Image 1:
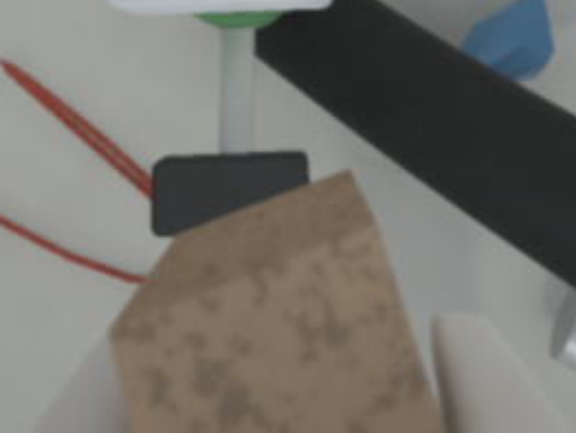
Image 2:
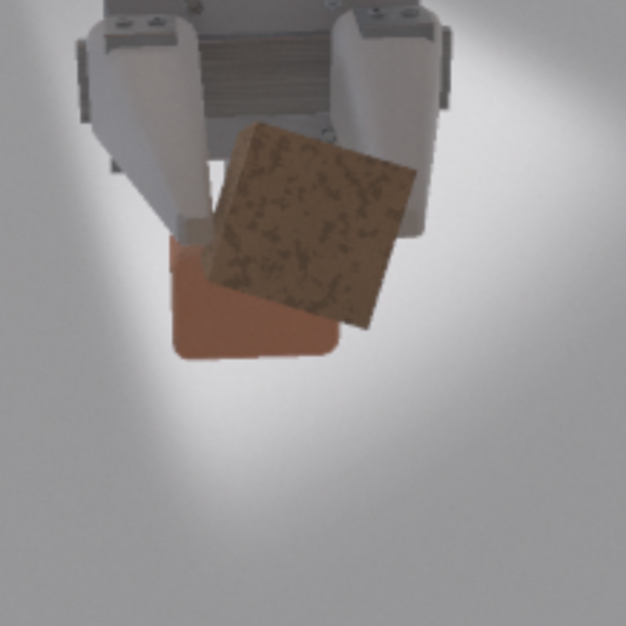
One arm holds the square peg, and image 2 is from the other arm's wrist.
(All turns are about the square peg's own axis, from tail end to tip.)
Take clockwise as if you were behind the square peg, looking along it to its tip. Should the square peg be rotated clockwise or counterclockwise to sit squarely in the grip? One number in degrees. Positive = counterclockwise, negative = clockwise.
-19
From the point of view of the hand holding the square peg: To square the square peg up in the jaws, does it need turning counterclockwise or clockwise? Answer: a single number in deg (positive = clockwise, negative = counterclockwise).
19
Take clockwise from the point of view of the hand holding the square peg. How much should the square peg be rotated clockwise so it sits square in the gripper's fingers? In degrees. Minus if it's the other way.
19
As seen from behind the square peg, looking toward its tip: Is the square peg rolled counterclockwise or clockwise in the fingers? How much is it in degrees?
19 degrees counterclockwise
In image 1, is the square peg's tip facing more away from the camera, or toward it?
away
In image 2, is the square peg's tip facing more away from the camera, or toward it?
toward
